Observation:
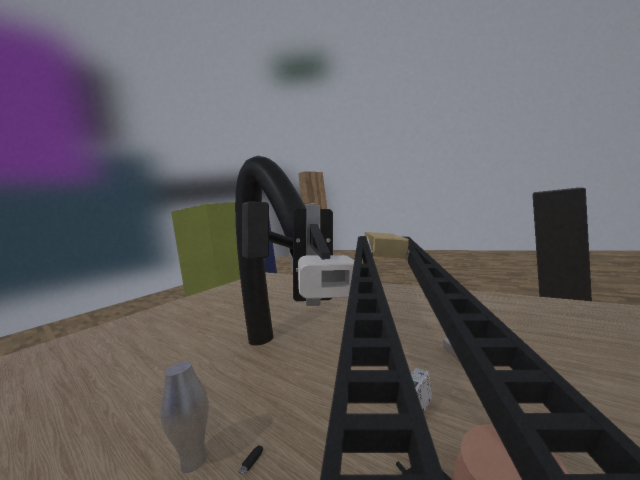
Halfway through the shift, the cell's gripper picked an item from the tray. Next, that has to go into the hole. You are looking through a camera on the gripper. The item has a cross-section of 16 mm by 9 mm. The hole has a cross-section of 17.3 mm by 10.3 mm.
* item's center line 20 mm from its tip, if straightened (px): [390, 242]
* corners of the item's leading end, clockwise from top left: [365, 232], [391, 234], [390, 248], [364, 246]
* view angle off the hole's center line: 14.2°
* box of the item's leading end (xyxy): [364, 232, 391, 248]
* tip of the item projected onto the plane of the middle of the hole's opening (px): [371, 239]

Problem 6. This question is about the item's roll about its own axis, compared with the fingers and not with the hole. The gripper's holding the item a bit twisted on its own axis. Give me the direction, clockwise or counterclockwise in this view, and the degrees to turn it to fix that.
Counterclockwise, 3.7°

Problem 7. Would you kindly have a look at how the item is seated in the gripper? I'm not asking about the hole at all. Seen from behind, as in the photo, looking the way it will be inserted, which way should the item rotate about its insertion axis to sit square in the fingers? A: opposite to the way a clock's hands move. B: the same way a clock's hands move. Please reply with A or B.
A

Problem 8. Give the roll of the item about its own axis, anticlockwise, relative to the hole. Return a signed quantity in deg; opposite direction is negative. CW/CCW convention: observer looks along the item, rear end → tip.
-3.7

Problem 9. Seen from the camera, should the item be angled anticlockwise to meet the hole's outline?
Yes

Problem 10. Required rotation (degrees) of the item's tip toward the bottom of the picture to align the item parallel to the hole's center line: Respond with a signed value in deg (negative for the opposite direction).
+3.2

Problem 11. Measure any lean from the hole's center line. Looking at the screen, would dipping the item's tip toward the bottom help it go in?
Yes
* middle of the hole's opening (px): [335, 278]
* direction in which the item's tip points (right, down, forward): [-0.01, -0.06, 1.00]
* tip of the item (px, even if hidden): [377, 240]

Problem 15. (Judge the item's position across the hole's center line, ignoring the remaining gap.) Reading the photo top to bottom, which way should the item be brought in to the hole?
Toward the bottom
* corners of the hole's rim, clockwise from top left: [321, 270], [349, 269], [349, 286], [321, 287]
